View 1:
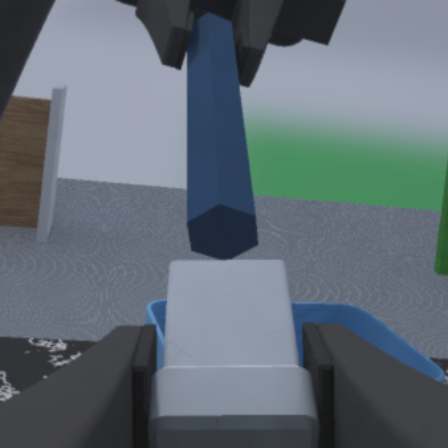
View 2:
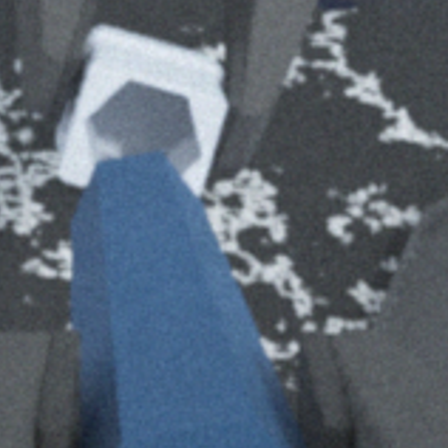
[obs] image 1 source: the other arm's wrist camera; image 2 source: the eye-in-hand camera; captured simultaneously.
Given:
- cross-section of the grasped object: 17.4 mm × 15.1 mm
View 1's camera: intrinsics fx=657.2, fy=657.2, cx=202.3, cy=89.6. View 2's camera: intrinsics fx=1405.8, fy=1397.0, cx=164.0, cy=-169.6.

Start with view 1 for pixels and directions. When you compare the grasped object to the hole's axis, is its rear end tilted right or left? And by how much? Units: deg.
1.2° left
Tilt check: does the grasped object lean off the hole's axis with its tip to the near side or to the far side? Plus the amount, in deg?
2.3° to the far side
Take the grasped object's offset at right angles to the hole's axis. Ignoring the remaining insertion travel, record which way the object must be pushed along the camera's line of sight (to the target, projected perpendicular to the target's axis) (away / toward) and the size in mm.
Toward, 5.2 mm
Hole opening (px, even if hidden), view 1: (227, 296)
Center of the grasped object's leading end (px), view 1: (223, 233)
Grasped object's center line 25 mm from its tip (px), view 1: (218, 163)
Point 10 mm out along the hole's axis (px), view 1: (225, 258)
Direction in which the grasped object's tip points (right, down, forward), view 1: [0.02, 0.53, -0.85]
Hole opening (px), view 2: (143, 138)
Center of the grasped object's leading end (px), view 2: (136, 212)
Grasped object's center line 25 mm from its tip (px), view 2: (147, 261)
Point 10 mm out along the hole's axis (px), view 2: (144, 153)
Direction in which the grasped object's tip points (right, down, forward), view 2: [-0.07, 0.05, 1.00]
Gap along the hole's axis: 22.8 mm
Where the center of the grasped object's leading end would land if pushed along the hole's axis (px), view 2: (134, 172)
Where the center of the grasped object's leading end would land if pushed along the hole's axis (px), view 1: (225, 316)
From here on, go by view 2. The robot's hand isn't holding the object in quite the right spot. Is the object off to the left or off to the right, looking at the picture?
It's off to the left.
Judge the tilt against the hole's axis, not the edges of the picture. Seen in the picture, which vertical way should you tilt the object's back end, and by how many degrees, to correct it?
Down, 1.8°
